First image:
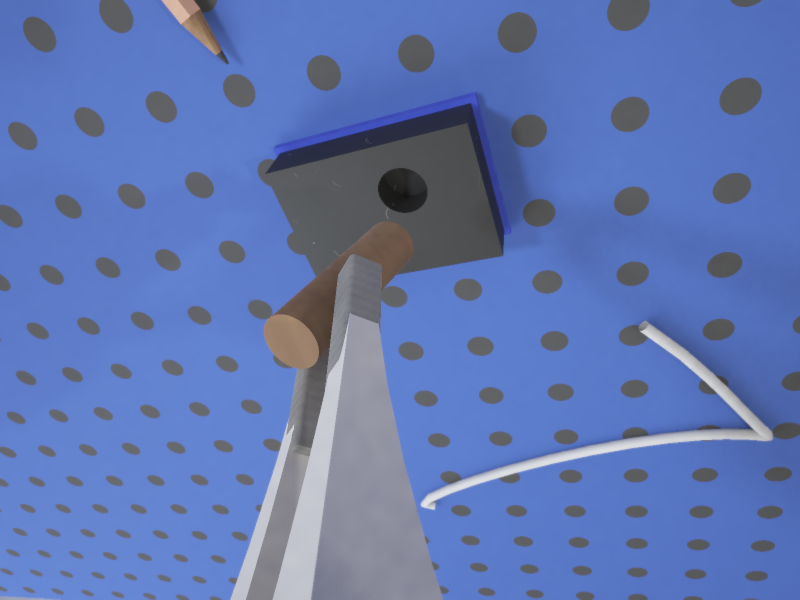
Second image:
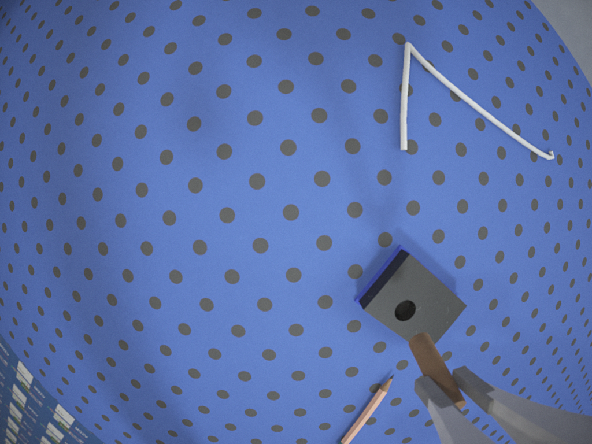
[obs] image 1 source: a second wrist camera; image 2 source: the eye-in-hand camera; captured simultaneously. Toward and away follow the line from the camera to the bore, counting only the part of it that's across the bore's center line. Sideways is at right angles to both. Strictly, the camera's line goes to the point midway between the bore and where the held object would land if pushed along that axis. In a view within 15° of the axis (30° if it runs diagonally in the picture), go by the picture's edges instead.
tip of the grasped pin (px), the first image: (390, 244)
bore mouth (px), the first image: (402, 190)
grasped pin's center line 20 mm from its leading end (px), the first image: (353, 281)
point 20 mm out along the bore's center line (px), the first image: (391, 225)
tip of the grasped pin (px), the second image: (418, 340)
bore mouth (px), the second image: (405, 310)
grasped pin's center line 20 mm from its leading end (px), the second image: (433, 368)
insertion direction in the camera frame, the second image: [-0.01, -0.12, 0.99]
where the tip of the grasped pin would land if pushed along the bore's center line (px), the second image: (396, 312)
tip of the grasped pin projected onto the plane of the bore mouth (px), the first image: (412, 174)
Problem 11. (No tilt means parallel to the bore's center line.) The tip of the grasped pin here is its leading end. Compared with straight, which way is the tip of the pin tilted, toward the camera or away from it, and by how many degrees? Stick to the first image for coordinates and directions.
Away from the camera, 2°
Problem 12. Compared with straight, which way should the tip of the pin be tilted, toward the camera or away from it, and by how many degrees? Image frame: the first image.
Toward the camera, 2°
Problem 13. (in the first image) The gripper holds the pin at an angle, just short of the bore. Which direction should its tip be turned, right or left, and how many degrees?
Left, 16 degrees
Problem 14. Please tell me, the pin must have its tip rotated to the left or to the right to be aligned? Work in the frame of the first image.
To the left.
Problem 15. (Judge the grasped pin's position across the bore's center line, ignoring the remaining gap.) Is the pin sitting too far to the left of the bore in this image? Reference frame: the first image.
No
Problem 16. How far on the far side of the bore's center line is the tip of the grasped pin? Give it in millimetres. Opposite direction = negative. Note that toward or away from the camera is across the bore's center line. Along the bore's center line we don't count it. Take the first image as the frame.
-6.4
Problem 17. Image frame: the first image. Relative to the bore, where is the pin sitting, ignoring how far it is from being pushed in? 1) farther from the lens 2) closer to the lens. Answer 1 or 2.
2
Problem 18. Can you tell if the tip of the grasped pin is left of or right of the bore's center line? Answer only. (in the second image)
left
